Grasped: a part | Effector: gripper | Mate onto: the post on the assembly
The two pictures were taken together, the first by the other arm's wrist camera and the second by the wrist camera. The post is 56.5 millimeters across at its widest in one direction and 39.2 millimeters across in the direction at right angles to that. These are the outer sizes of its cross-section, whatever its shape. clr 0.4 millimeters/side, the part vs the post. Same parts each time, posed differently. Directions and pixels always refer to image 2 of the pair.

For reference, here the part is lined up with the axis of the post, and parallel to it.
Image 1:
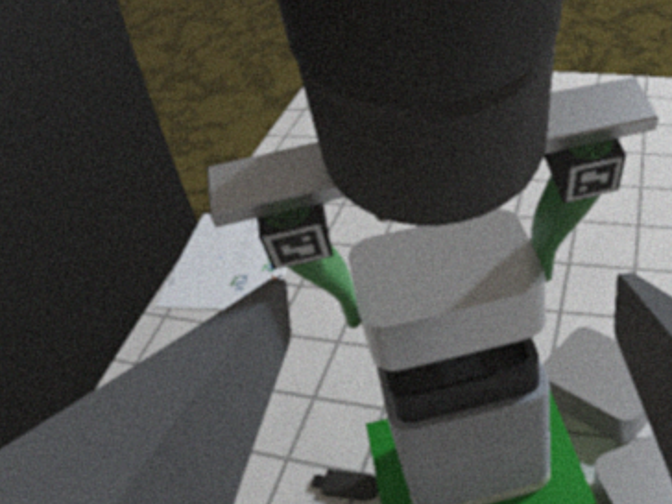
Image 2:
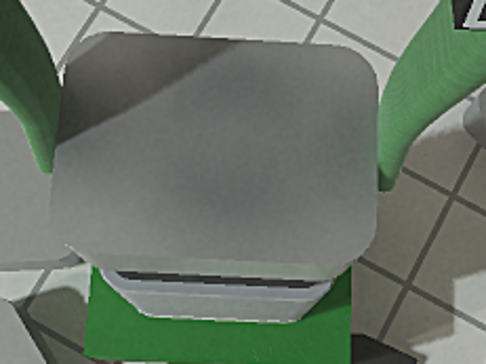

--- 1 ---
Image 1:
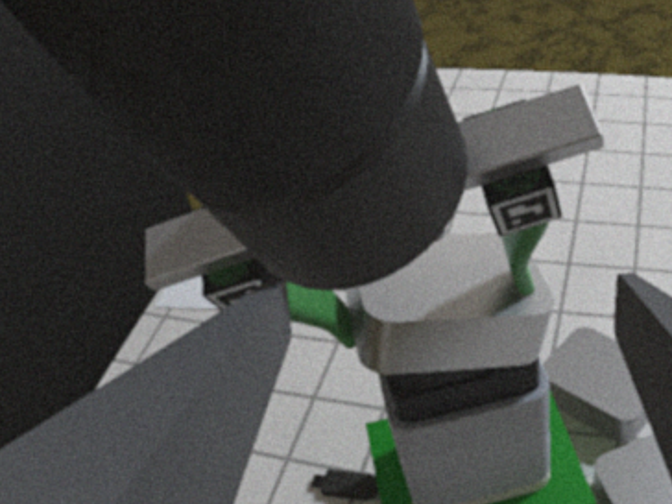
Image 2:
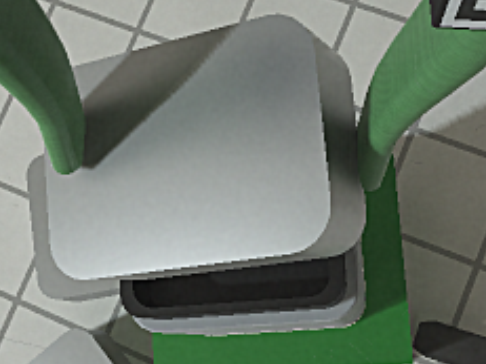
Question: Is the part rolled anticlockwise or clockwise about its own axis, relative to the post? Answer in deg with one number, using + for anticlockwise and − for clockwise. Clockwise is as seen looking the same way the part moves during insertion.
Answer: +1
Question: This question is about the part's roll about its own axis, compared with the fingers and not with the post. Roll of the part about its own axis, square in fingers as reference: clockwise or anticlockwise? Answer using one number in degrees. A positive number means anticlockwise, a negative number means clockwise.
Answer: +9
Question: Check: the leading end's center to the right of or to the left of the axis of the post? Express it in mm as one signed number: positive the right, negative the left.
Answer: +4.3
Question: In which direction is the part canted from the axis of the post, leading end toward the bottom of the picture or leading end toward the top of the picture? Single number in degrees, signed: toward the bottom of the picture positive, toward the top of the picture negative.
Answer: -4
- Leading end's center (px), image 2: [224, 167]
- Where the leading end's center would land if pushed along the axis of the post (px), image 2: [243, 189]

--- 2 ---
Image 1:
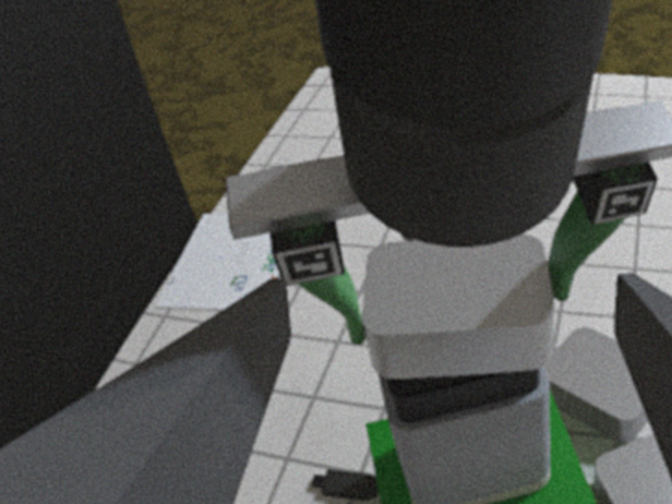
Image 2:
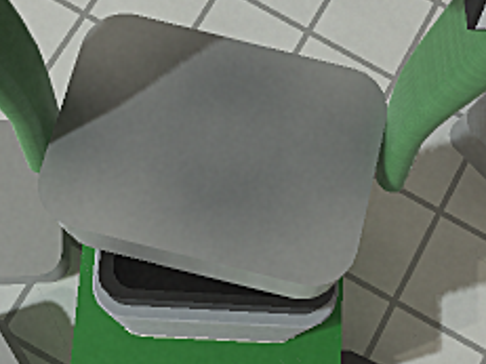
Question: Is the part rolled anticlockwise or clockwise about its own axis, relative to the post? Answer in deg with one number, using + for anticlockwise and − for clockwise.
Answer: -11
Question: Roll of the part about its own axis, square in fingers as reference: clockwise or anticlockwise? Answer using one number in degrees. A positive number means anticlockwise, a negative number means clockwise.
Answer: -11
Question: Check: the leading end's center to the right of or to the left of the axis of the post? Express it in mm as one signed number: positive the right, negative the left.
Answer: -1.5
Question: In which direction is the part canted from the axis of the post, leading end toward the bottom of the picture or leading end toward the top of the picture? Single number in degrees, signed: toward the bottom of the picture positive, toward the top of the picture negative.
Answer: 0
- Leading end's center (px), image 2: [217, 175]
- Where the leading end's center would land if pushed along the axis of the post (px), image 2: [215, 194]

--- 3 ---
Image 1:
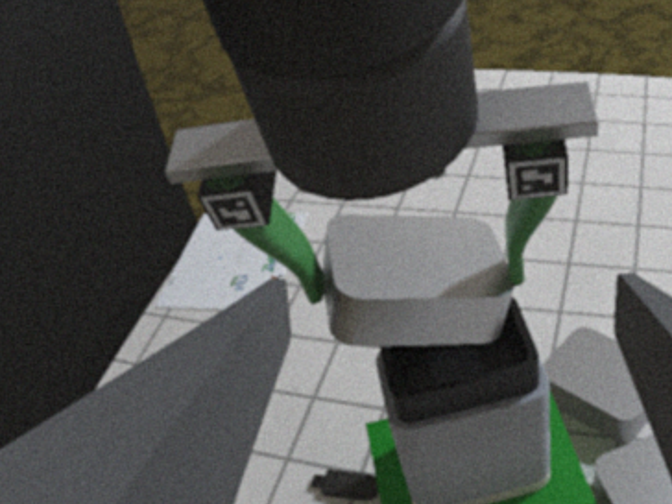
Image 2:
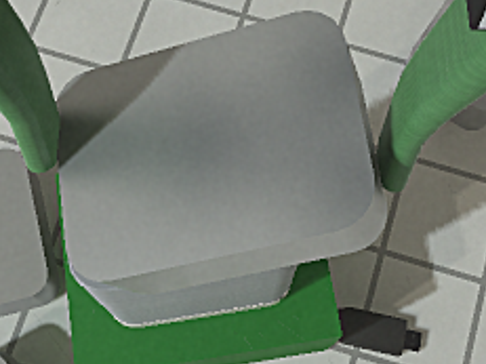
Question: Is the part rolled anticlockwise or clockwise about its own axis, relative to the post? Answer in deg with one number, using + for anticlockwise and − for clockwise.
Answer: 0
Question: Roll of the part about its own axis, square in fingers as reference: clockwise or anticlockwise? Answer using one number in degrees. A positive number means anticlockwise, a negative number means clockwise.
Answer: +12
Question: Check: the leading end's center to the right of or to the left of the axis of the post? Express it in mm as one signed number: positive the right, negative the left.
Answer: +13.5
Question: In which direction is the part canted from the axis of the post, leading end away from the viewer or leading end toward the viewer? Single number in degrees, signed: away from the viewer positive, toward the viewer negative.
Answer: +1
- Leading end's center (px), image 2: [236, 175]
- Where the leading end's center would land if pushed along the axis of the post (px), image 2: [236, 200]
